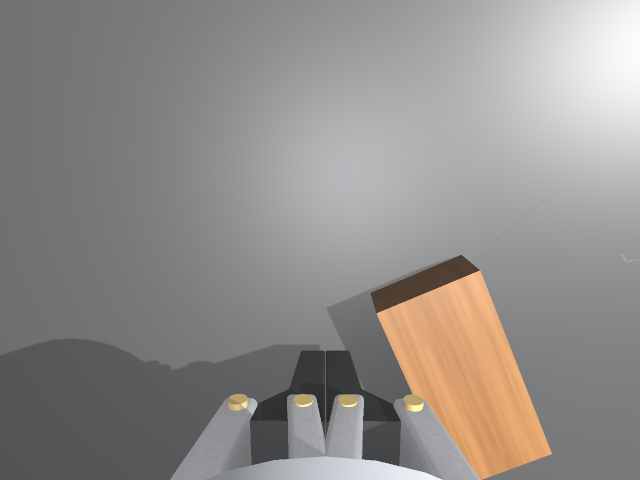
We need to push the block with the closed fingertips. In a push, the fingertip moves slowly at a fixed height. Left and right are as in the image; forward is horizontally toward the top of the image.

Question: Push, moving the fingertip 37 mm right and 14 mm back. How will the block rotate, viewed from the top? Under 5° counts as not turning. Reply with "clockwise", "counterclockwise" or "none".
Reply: counterclockwise
